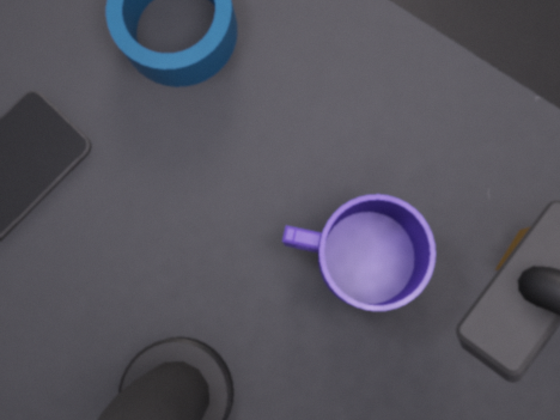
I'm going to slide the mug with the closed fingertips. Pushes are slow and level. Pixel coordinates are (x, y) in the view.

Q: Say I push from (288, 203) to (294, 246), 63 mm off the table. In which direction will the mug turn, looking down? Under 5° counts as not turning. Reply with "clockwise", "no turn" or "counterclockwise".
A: counterclockwise
